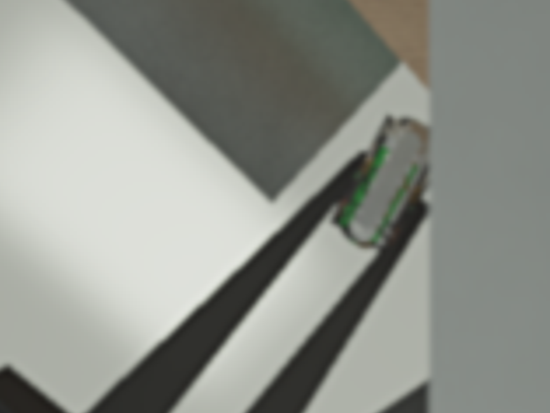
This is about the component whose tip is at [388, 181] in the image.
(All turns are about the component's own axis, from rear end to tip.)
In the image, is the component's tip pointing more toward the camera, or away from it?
toward

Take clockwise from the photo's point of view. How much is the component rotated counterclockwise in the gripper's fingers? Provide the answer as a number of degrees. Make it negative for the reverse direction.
11

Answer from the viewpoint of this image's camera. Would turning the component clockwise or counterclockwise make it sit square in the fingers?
clockwise

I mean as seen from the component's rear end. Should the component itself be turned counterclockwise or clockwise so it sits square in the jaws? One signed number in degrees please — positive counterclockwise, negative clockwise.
11
